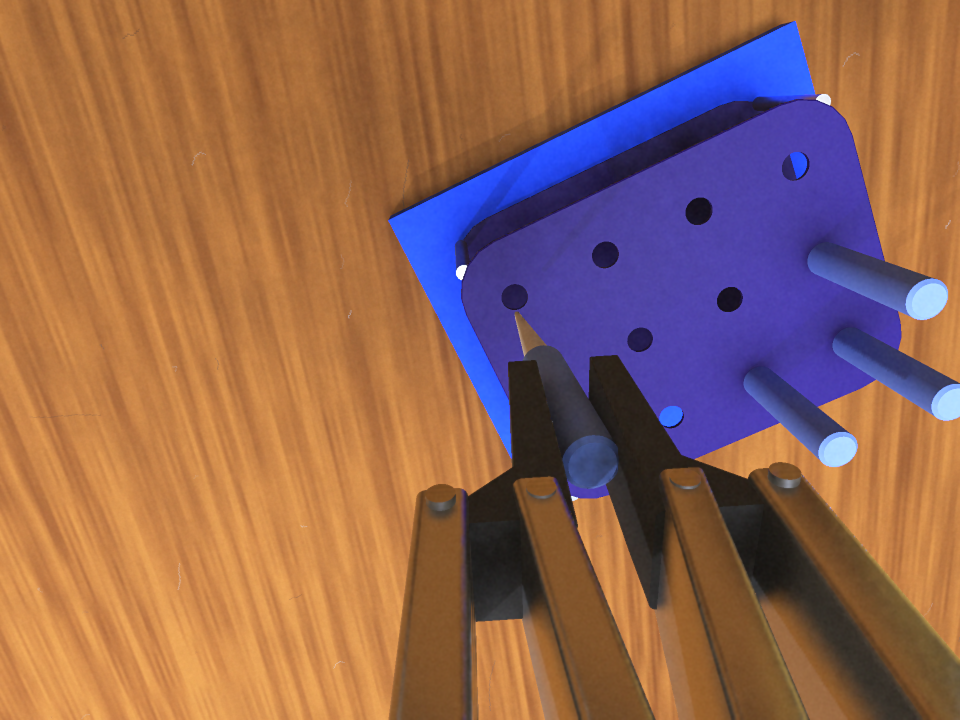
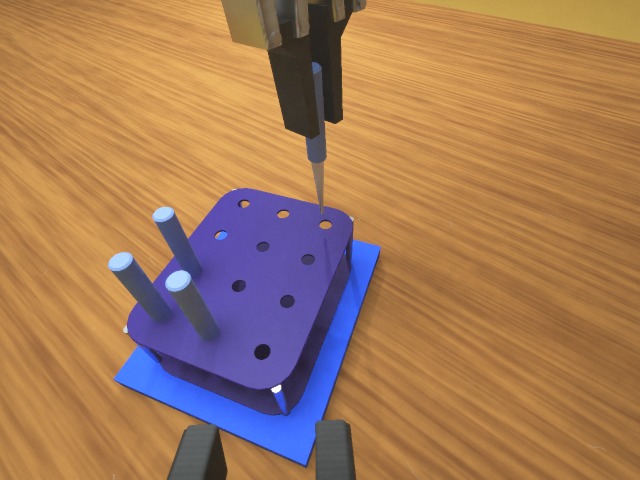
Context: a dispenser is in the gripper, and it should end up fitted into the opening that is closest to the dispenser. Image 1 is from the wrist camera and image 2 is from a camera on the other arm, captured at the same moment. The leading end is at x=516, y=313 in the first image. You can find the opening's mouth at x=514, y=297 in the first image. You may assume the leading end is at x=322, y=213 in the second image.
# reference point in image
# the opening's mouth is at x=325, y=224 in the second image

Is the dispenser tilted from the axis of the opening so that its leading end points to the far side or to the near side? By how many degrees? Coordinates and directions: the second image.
Far side, 1.9 degrees

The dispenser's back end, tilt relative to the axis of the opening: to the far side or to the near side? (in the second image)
Near side

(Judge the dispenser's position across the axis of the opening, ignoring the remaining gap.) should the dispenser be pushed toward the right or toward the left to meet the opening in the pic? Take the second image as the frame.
toward the right

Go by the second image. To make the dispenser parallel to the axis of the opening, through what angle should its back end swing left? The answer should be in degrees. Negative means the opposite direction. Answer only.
-1.4

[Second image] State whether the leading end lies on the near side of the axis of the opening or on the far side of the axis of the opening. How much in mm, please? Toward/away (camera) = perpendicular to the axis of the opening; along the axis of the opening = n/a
Far side, 2.4 mm

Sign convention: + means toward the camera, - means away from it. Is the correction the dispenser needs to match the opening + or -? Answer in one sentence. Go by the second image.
The correction is +.
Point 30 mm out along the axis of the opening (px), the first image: x=524, y=324
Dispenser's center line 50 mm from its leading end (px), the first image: x=544, y=368
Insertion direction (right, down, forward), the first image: [-0.05, -0.34, 0.94]
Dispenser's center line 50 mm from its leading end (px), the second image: x=317, y=154
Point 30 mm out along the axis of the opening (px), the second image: x=324, y=192
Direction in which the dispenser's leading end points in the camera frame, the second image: [0.06, 0.62, 0.79]
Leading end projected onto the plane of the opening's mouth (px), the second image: x=322, y=221
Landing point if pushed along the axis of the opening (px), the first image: x=514, y=306

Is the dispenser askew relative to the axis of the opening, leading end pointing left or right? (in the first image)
Left

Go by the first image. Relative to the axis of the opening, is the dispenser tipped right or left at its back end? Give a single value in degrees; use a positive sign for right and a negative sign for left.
+2.4
